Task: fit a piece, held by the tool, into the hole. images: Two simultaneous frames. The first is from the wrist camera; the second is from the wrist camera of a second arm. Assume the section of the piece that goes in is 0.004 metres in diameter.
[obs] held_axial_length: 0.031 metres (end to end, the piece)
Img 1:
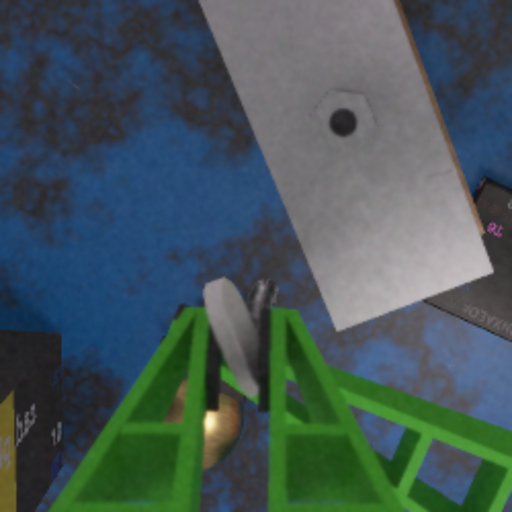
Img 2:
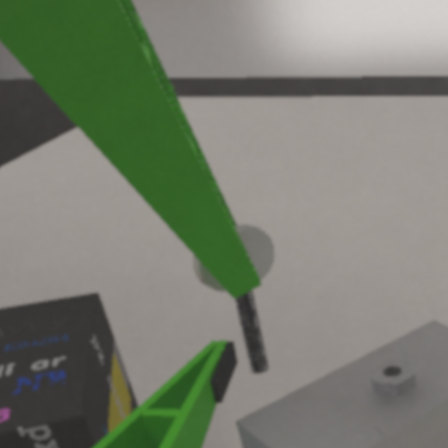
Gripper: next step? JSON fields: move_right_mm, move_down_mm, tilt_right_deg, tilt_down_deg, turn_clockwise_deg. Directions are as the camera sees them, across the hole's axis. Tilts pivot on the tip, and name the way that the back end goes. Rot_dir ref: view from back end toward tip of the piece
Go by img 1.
{"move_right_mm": 11.9, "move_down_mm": -25.8, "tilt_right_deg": 4, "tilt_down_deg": 0, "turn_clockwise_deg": 0}
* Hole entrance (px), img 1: [343, 122]
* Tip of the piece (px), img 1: [266, 291]
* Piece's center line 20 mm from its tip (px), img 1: [244, 326]
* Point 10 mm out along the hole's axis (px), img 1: [342, 131]
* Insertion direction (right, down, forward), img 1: [0.02, -0.32, 0.95]
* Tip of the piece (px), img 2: [259, 369]
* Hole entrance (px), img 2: [392, 371]
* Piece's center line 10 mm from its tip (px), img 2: [250, 327]
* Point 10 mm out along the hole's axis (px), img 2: [388, 331]
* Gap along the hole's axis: 0.7 mm
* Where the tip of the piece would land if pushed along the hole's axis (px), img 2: [260, 372]
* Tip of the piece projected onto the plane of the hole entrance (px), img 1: [266, 289]

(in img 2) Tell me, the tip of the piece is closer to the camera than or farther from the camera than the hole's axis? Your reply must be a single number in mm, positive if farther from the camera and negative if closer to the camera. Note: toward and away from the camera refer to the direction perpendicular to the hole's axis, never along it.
+7.2

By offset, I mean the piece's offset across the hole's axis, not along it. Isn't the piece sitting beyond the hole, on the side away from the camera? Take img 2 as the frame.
Yes

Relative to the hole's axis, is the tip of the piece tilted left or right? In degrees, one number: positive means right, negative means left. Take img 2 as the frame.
0
